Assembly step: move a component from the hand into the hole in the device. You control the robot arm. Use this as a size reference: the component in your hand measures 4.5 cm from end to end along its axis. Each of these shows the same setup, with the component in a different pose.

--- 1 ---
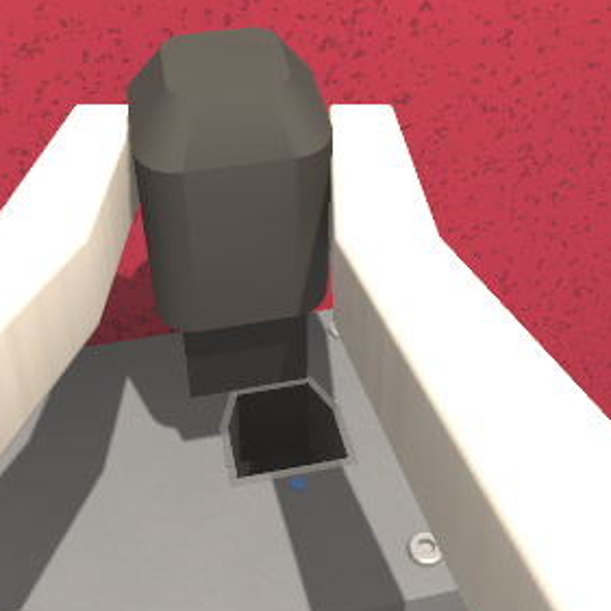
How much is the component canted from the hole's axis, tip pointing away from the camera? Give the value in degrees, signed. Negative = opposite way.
+8
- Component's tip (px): [241, 345]
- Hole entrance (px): [282, 426]
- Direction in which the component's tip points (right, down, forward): [-0.01, 0.77, 0.63]

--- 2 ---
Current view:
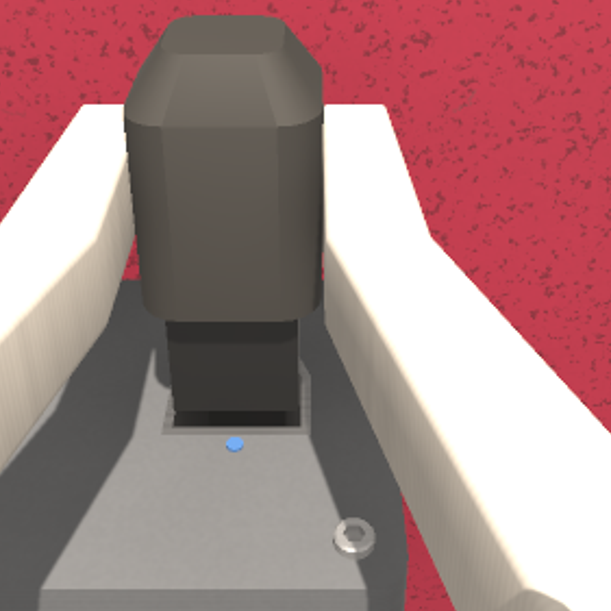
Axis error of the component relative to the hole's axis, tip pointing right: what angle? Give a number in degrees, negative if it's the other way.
0
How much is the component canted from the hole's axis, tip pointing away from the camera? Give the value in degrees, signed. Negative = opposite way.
0
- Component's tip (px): [240, 372]
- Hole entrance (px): [240, 385]
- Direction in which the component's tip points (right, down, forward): [0.00, 0.89, 0.46]

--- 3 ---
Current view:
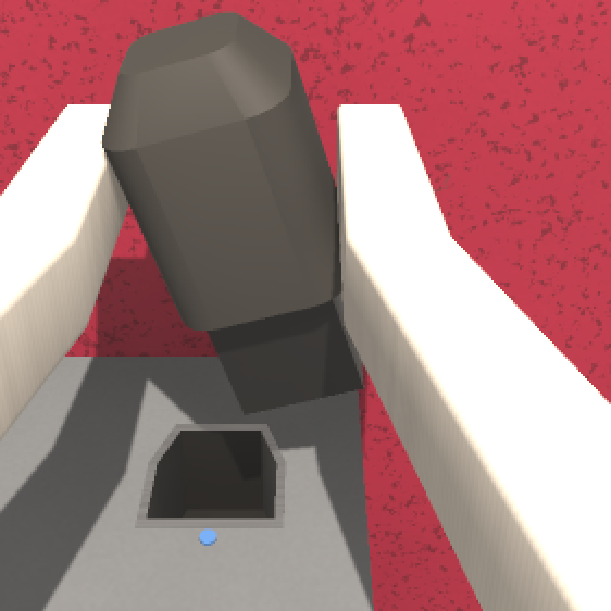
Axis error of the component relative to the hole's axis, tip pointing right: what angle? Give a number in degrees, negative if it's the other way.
+16
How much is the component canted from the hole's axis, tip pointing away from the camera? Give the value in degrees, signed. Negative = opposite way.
+1
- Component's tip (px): [304, 362]
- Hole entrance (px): [216, 472]
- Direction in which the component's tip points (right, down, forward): [0.28, 0.84, 0.46]

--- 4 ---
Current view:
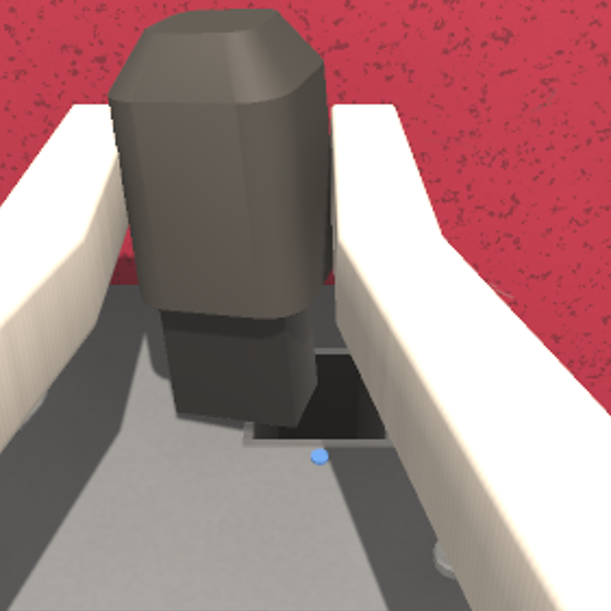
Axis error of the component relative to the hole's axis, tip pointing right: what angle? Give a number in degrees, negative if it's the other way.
+4
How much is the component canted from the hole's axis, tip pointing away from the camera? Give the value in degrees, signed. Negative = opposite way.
-8
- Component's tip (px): [256, 385]
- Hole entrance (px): [318, 394]
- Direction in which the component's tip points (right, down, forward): [0.08, 0.94, 0.34]

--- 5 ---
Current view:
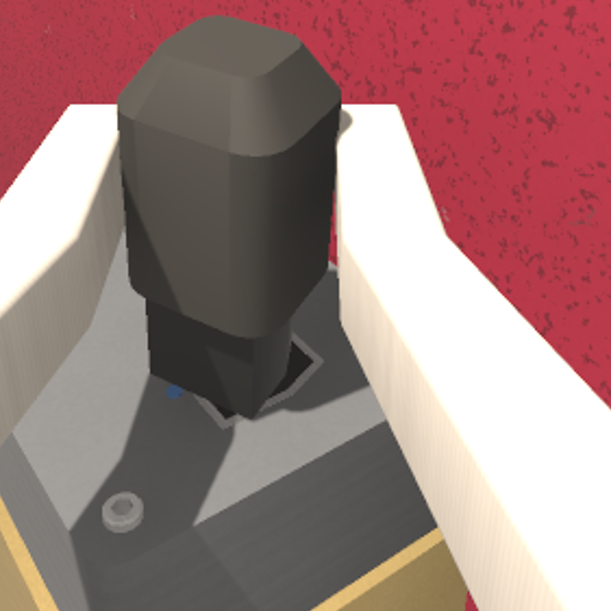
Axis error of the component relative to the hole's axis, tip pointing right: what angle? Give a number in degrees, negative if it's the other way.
-2
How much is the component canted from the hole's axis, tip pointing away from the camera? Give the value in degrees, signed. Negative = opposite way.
+5
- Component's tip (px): [230, 361]
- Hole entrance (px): [244, 360]
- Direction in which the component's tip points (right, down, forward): [-0.05, 0.84, 0.54]

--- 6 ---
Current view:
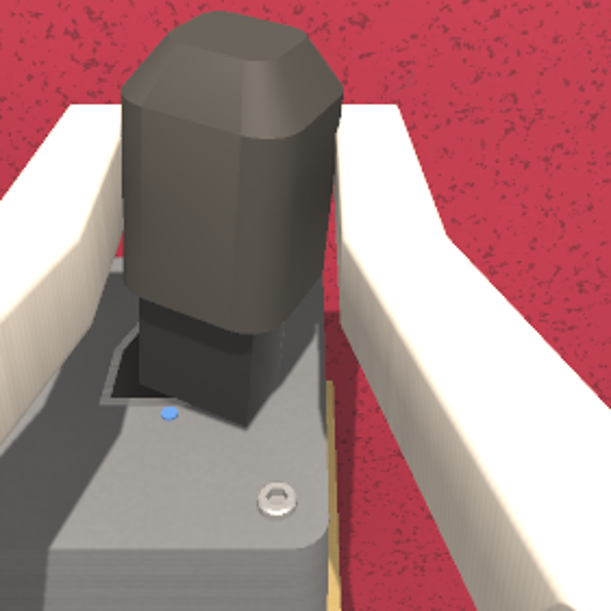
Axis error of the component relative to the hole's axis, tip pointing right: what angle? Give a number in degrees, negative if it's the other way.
-5
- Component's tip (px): [220, 371]
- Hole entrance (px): [180, 358]
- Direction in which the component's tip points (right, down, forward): [-0.09, 0.88, 0.46]

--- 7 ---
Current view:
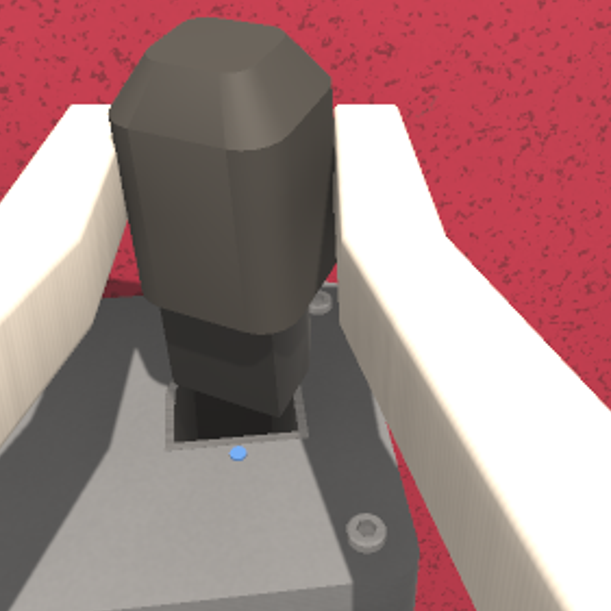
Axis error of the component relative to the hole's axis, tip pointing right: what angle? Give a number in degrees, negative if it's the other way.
+3
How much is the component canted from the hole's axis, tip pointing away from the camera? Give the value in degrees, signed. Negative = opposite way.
+3
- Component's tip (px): [252, 362]
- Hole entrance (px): [233, 394]
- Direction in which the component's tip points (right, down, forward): [0.05, 0.85, 0.53]

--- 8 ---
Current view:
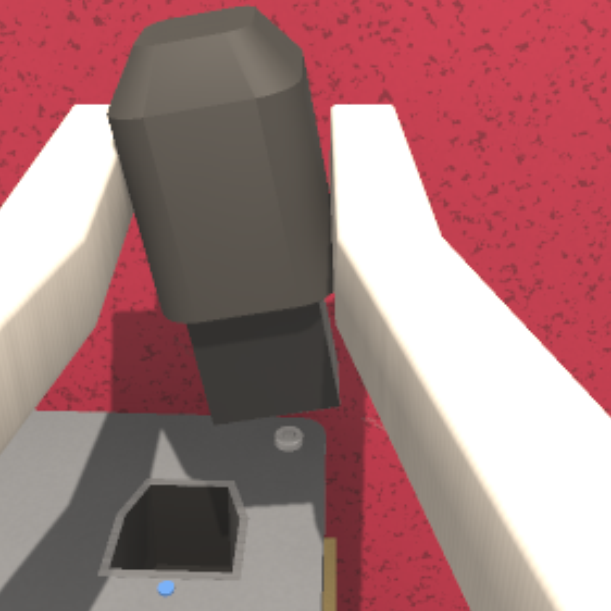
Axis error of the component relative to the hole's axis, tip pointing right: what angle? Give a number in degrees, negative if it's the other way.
+10
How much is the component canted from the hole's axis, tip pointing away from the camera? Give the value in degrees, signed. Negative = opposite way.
-2
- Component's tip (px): [278, 380]
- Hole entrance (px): [180, 525]
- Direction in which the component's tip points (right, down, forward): [0.18, 0.91, 0.36]
